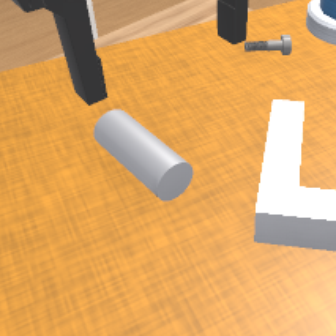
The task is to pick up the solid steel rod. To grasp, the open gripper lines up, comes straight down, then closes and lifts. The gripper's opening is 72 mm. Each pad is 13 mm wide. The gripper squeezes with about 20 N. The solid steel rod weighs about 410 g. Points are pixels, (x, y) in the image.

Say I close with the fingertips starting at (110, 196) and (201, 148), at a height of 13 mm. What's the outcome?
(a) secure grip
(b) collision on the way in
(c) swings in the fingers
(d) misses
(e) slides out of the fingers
a
